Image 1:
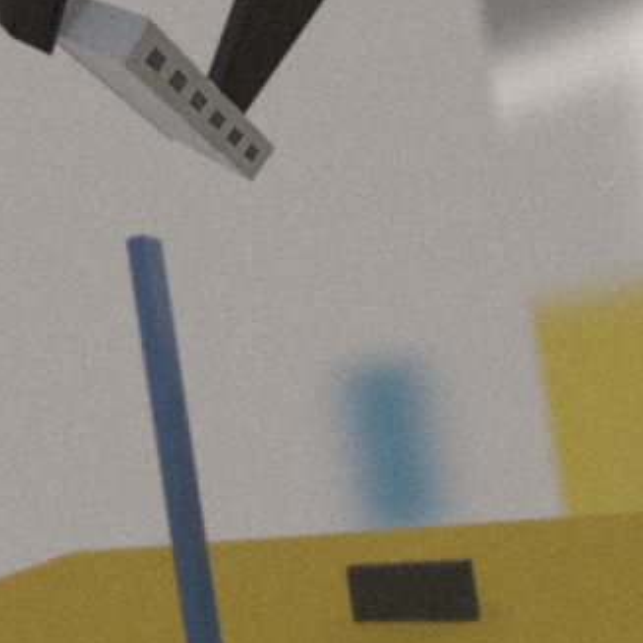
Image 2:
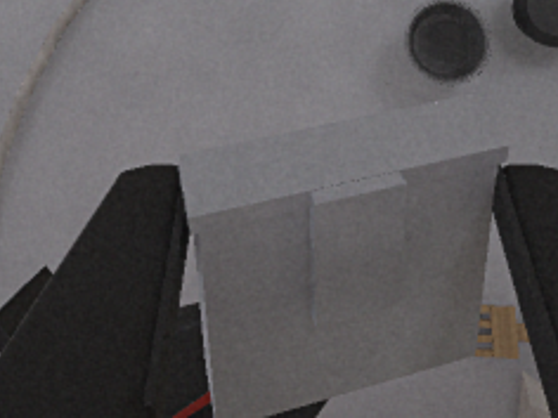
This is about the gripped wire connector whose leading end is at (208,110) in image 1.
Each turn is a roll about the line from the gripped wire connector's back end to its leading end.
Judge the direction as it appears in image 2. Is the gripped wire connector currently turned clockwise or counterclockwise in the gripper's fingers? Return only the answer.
Counterclockwise
